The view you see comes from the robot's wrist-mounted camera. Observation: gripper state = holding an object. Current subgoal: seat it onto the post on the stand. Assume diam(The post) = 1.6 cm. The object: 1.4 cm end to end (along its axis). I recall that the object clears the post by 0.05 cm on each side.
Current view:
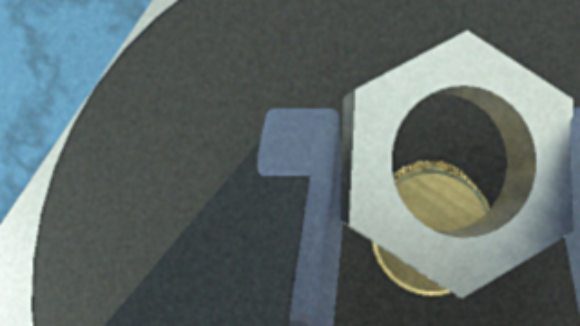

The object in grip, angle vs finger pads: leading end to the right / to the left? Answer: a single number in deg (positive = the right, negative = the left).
-10
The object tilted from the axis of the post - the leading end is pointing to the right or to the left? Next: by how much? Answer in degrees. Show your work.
Leading end at x=442, y=161
10 mm back along its center line: x=458, y=160
If it were straight, that would be at x=443, y=164
The difference has a component of 14.4 px to the right
At about 8.56 px/mm, that's 14.4 / 8.56 = 1.7 mm
Its rear end leans asin(1.7 / 10) = 10° that way, so its leading end points to the left
Answer: Left, 10 degrees
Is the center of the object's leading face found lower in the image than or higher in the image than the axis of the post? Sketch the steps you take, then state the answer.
Leading end at x=442, y=161, post at x=432, y=232
Gap along the axis ≈ 3.1 mm
Pushed straight on, it lands at x=441, y=160
Its miss has a component of 71.7 px toward the top of the picture
Scale that way ≈ 8.06 px/mm
Offset = 71.7 / 8.06 = 8.9 mm
Answer: Higher
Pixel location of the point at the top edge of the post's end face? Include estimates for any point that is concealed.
x=431, y=173
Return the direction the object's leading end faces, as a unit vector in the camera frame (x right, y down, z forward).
[-0.16, 0.23, 0.96]
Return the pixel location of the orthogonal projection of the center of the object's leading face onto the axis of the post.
x=432, y=234
